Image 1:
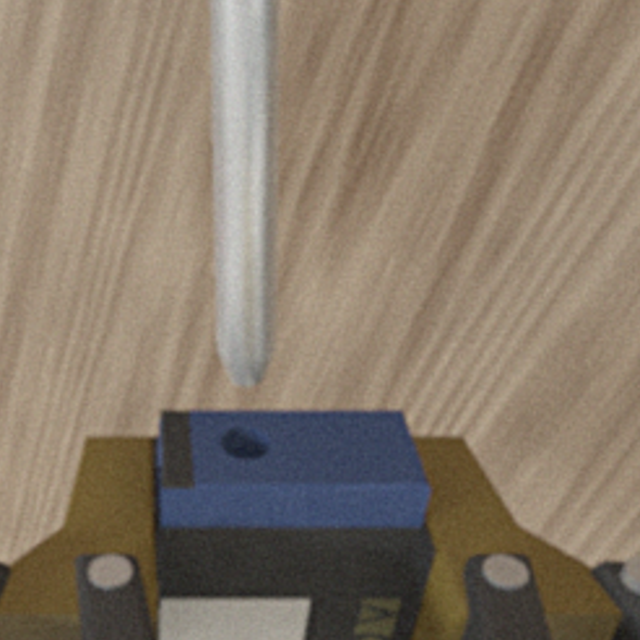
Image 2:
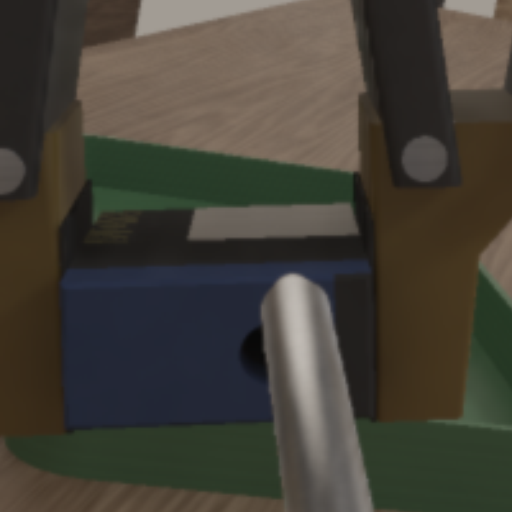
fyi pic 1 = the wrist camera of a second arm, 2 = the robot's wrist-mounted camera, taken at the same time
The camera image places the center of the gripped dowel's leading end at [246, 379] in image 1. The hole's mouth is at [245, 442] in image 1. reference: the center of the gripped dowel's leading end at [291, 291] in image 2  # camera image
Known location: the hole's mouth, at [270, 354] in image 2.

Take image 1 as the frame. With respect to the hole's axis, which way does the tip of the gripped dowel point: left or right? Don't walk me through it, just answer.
right
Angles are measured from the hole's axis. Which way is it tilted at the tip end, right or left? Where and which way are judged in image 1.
right
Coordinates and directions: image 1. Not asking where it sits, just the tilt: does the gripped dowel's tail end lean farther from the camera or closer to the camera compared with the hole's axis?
farther
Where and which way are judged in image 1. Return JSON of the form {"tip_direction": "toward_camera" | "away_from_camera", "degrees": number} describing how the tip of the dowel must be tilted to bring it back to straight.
{"tip_direction": "away_from_camera", "degrees": 13}
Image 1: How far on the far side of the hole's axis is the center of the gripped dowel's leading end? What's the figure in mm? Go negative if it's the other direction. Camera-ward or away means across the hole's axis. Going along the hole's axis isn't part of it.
-10.4
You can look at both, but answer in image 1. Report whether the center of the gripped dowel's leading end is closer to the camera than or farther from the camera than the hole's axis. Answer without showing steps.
closer
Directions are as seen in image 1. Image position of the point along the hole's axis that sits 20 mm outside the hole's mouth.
[259, 296]
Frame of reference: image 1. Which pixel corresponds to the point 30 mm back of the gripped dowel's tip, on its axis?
[245, 52]
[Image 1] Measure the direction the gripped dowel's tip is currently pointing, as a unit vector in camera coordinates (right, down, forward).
[0.06, 0.89, 0.45]
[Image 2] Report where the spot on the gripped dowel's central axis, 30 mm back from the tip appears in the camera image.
[326, 495]
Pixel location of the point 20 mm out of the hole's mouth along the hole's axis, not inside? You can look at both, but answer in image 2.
[271, 420]
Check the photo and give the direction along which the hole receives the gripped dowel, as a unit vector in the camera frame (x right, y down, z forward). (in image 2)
[-0.06, -0.06, 1.00]
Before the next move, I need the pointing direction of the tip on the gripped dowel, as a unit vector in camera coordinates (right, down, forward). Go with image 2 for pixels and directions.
[-0.12, -0.30, 0.95]
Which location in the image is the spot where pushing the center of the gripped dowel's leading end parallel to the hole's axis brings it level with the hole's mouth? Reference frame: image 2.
[289, 250]
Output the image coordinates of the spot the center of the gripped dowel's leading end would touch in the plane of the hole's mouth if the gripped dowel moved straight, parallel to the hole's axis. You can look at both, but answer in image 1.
[235, 502]
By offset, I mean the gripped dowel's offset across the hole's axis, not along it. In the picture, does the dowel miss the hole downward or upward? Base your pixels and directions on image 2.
It misses upward in the picture.
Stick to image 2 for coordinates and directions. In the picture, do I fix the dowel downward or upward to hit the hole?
Fix it downward in the picture.
